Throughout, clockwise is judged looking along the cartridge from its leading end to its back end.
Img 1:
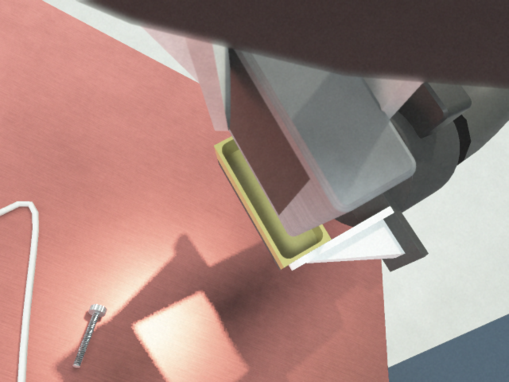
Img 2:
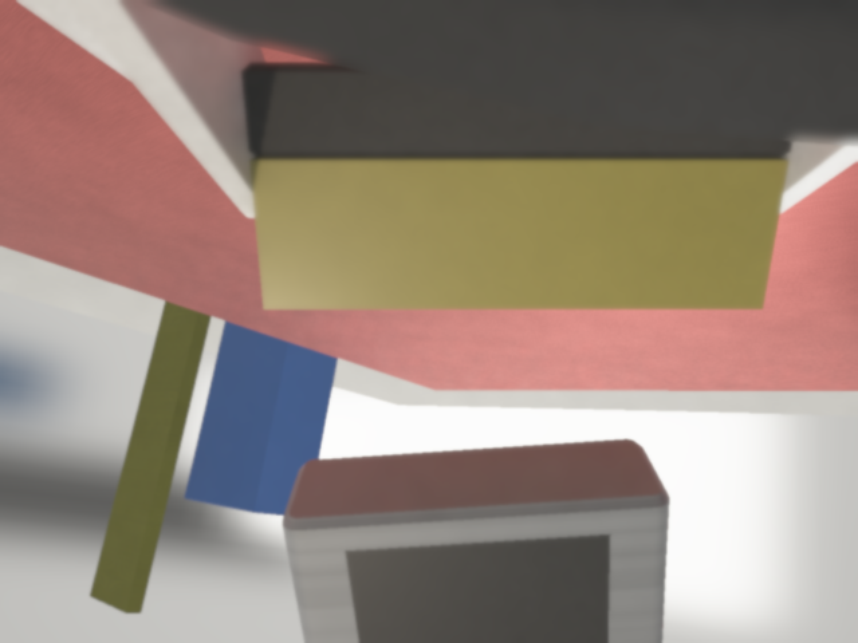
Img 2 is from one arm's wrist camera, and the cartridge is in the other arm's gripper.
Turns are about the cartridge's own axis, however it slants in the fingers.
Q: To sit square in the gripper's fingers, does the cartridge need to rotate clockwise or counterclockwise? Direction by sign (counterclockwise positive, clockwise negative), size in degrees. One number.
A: 29.2
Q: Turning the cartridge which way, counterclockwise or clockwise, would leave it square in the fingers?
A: counterclockwise
